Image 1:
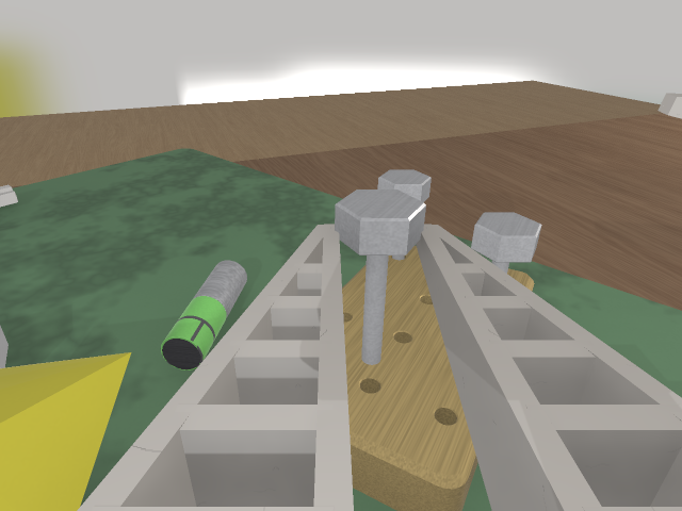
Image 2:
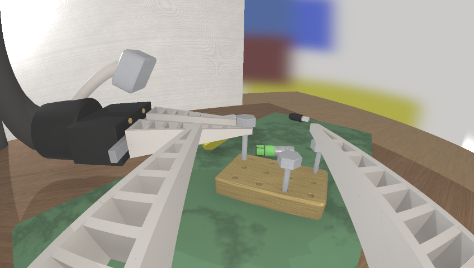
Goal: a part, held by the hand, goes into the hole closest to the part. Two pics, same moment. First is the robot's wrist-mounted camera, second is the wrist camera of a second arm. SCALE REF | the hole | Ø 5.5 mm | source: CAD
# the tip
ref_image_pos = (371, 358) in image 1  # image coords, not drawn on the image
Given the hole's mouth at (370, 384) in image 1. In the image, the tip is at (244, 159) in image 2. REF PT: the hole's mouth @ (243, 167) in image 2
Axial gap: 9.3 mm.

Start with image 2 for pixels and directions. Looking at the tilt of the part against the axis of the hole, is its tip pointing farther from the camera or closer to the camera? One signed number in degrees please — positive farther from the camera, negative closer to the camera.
0.2
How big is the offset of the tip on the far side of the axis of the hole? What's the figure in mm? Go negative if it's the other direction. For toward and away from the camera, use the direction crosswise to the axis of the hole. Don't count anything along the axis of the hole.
0.2
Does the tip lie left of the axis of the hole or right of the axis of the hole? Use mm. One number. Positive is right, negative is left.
0.0
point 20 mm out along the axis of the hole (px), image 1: (373, 325)
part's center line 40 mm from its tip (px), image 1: (379, 216)
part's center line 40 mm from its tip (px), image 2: (245, 120)
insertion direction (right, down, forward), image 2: [-0.02, 0.93, 0.36]
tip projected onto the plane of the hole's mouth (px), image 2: (243, 167)
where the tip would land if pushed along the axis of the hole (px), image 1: (369, 384)
